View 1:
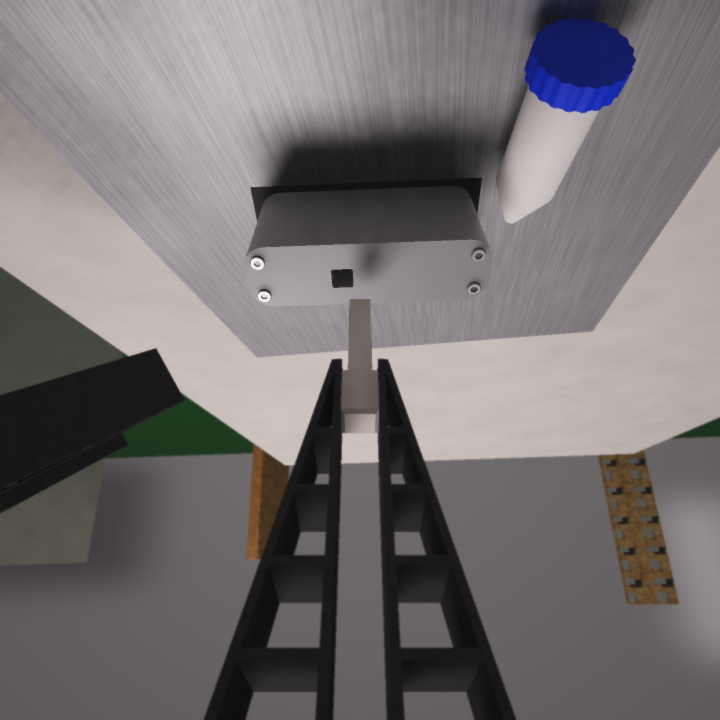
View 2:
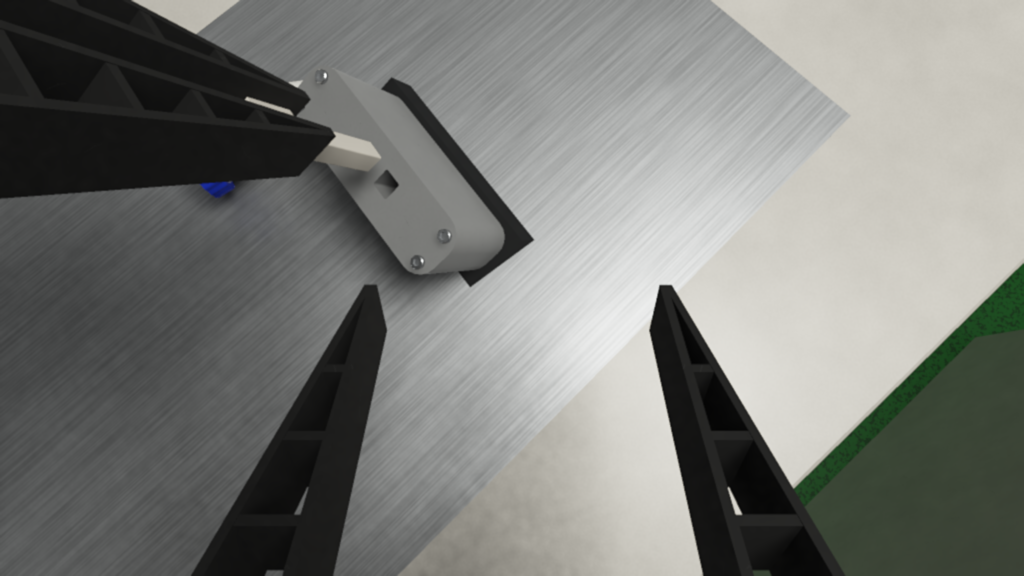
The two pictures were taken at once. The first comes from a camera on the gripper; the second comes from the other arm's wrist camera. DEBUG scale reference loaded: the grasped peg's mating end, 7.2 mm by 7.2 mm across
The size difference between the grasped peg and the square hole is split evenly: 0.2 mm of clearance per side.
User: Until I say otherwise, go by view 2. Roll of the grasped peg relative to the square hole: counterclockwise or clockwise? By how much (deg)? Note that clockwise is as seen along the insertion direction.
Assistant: Clockwise, 2 degrees
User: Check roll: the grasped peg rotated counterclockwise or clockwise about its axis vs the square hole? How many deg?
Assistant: Clockwise, 2 degrees
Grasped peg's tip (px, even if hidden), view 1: (360, 306)
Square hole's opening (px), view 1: (342, 278)
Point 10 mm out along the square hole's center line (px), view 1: (341, 294)
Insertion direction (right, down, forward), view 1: [0.00, -0.68, 0.74]
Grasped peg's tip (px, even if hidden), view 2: (369, 157)
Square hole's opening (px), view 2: (386, 184)
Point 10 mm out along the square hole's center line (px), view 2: (369, 181)
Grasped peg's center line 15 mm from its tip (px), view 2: (340, 150)
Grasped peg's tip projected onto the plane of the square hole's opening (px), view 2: (386, 161)
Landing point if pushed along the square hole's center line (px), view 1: (360, 290)
